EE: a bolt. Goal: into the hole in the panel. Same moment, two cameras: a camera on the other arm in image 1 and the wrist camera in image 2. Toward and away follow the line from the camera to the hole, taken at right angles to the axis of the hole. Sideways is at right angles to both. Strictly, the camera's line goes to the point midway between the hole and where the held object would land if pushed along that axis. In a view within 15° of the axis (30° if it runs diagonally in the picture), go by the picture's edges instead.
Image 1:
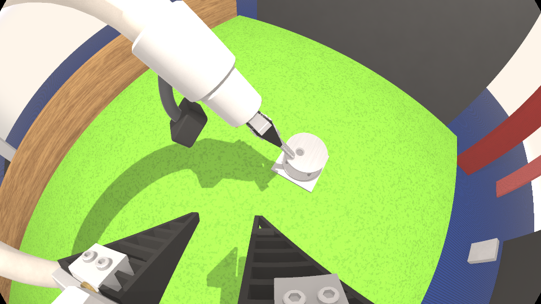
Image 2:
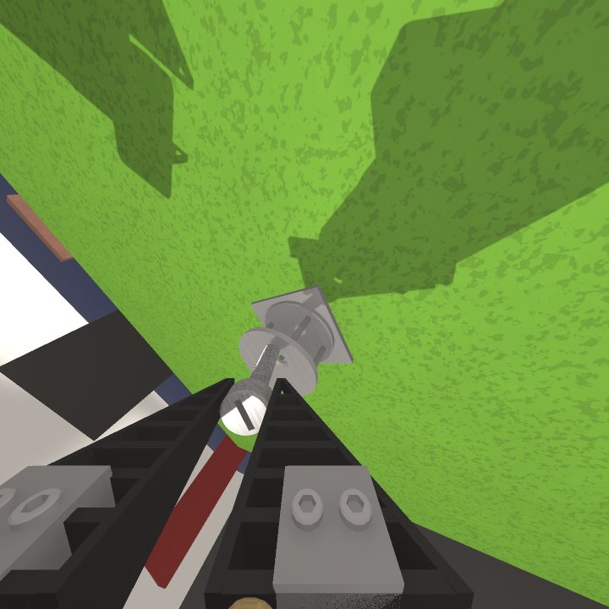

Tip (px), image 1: (292, 155)
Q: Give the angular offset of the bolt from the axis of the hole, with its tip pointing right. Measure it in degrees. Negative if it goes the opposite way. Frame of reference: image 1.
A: 34
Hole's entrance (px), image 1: (300, 151)
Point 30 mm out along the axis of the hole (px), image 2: (254, 395)
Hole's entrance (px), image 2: (279, 360)
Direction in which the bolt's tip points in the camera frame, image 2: [0.00, -0.18, 0.98]
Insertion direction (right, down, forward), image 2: [0.42, -0.53, 0.74]
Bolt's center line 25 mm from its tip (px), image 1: (284, 147)
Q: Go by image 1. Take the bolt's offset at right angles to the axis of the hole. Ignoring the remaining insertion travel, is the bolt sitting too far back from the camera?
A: No.
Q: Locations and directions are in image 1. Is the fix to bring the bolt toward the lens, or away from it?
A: Away from the lens, 13.4 mm.
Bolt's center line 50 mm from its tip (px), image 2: (253, 395)
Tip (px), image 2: (272, 349)
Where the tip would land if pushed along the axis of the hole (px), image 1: (291, 157)
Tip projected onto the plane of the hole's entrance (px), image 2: (276, 344)
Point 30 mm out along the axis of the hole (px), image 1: (304, 141)
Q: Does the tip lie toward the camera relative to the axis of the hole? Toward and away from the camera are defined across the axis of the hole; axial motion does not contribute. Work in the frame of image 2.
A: Yes
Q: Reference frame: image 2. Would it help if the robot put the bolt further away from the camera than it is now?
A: Yes
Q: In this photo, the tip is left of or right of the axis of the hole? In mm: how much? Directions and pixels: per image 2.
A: Left, 8.5 mm
